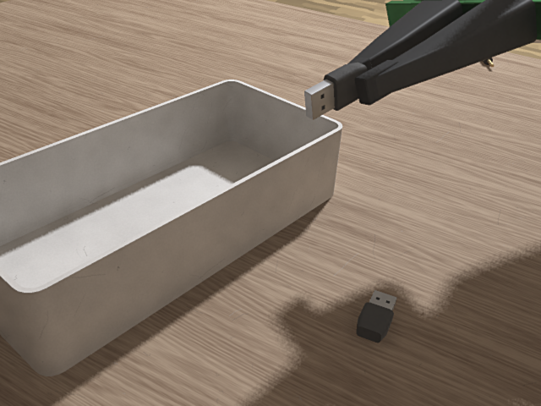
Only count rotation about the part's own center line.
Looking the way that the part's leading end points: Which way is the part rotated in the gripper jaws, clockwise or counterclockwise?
Counterclockwise
